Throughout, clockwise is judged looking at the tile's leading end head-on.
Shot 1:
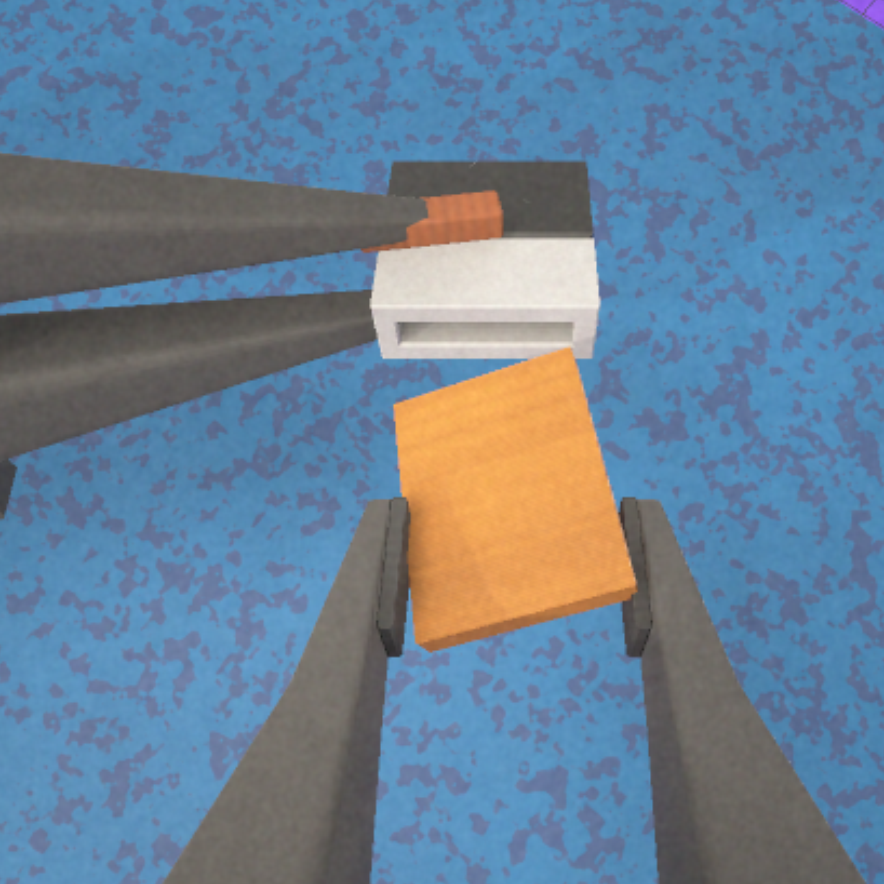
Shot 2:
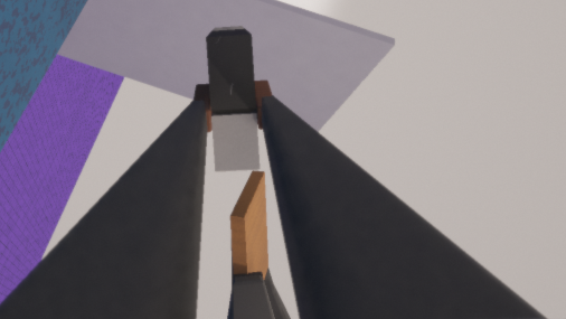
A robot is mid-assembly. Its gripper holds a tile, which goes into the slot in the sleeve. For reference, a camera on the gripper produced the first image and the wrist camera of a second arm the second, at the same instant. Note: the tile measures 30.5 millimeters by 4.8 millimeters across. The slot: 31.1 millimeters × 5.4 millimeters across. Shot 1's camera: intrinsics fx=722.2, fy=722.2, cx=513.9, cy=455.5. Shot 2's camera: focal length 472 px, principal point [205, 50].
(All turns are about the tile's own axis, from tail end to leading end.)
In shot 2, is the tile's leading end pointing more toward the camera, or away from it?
Toward
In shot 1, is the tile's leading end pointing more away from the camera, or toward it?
Away
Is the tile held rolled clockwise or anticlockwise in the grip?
Clockwise
